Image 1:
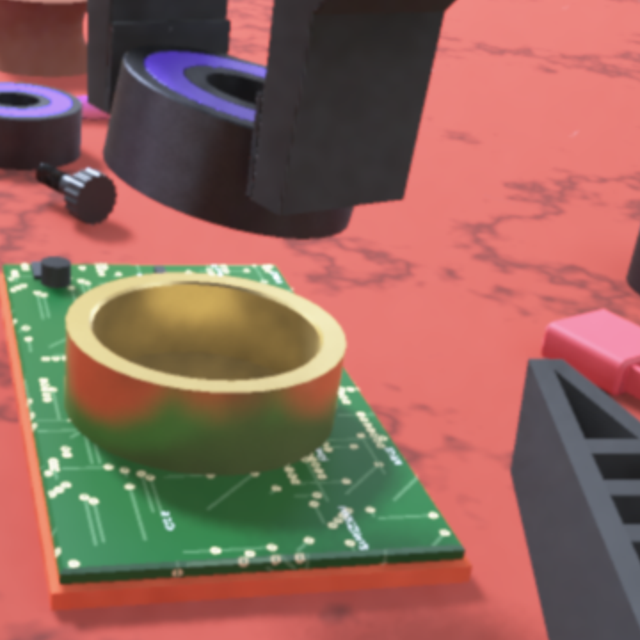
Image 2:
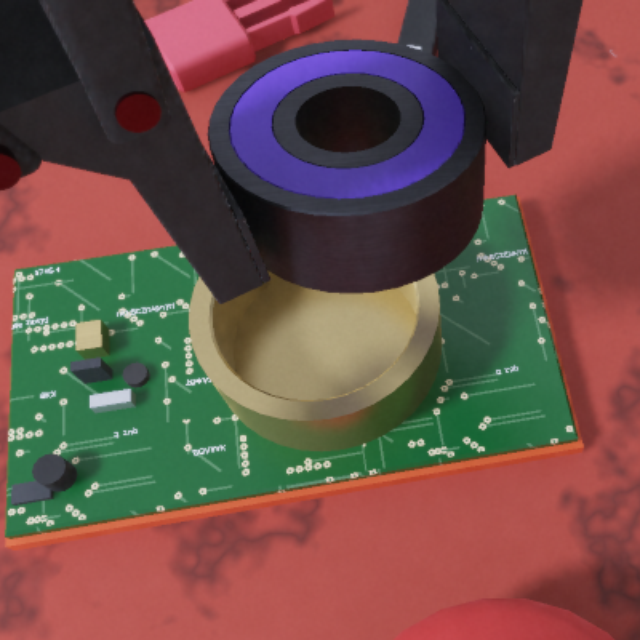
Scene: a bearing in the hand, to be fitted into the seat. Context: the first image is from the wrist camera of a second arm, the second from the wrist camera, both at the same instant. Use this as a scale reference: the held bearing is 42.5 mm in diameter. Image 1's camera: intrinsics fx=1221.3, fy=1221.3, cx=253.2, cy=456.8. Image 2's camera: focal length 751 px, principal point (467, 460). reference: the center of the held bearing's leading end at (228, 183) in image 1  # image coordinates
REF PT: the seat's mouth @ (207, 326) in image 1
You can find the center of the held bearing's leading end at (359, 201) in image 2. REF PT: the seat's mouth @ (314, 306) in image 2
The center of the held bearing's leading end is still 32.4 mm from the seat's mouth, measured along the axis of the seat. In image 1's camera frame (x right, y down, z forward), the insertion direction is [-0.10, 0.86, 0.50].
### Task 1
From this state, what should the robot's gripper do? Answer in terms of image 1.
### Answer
Swing the bearing's back end 10 degrees to the left, pivoting on its lower end. Shift the bearing 1.3 mm to the left and 13.8 mm away from the viewer. Then guide it straight in.
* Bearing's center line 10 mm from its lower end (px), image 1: (244, 125)
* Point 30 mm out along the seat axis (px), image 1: (221, 172)
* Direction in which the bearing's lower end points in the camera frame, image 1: [-0.27, 0.83, 0.49]
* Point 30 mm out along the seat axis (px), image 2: (281, 212)
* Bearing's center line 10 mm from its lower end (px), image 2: (352, 150)
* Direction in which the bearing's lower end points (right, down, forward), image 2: [-0.01, 0.51, 0.86]
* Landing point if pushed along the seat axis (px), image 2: (380, 304)
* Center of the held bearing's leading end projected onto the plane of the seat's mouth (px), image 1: (211, 359)
